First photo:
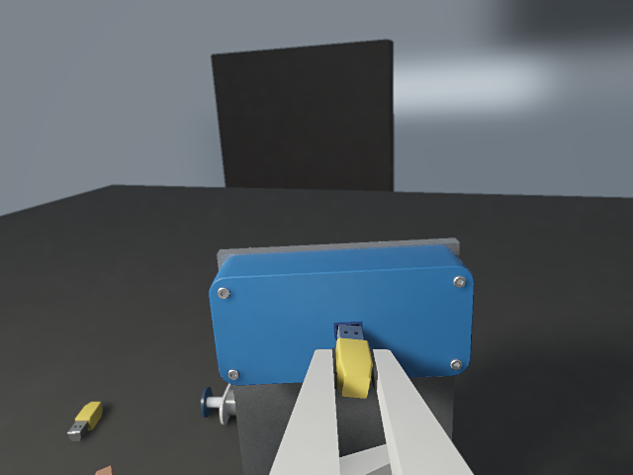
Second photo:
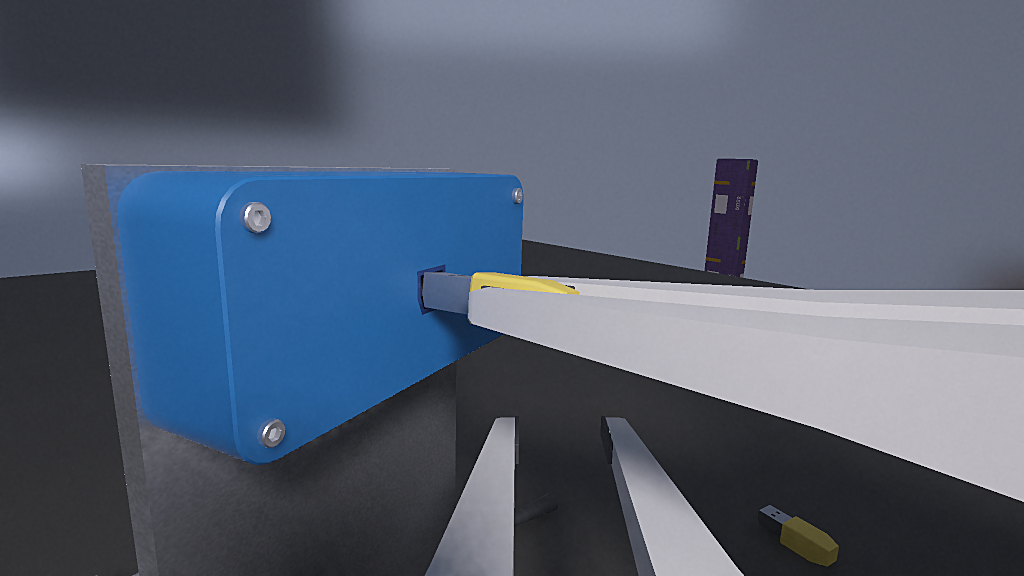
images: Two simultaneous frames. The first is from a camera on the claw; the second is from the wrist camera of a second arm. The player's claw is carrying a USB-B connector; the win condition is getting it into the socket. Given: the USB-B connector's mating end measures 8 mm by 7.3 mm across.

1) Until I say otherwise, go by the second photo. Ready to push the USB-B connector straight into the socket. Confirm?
No. Turn the USB-B connector 9 deg counterclockwise, as seen from its tail end. Then push it straight in.

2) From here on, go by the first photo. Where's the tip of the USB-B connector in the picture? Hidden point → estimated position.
[348, 333]

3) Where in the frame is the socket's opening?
[348, 333]

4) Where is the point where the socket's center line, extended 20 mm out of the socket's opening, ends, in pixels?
[352, 364]

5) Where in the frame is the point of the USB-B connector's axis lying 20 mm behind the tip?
[352, 365]

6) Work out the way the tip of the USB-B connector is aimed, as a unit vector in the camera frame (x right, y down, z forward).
[0.00, -0.30, 0.95]

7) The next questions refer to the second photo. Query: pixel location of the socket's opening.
[431, 289]

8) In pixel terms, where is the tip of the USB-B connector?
[432, 289]

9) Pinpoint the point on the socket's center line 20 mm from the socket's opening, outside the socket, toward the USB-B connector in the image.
[515, 302]

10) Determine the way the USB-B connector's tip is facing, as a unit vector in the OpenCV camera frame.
[-0.90, -0.13, 0.42]

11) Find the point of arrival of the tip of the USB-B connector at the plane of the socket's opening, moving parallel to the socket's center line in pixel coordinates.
[431, 289]

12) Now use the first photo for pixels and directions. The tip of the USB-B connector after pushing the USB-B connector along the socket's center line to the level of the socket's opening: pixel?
[348, 333]

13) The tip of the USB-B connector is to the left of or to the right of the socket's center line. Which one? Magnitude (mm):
0 mm
